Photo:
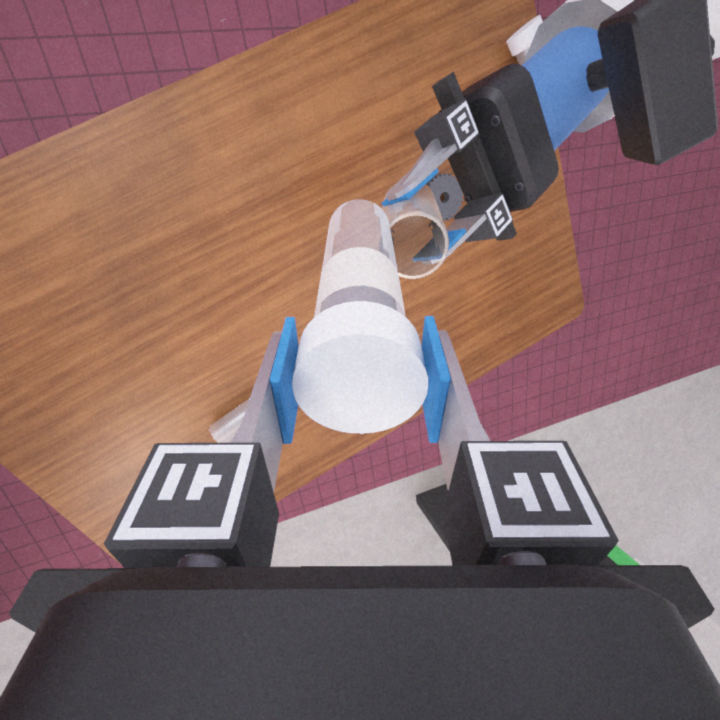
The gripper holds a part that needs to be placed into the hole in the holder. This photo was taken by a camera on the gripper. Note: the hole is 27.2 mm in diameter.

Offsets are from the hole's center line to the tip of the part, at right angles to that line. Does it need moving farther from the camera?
Yes.
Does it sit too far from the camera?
No.
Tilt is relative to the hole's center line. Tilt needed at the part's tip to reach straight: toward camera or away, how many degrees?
Away, 3°
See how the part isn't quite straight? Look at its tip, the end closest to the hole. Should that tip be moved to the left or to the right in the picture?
Right
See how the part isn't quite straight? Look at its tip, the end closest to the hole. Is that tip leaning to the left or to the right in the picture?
Left
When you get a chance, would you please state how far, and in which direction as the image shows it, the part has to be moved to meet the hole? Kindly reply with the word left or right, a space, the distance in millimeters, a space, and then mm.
right 24 mm
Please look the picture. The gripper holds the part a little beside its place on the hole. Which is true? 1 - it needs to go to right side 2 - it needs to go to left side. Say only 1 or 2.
1
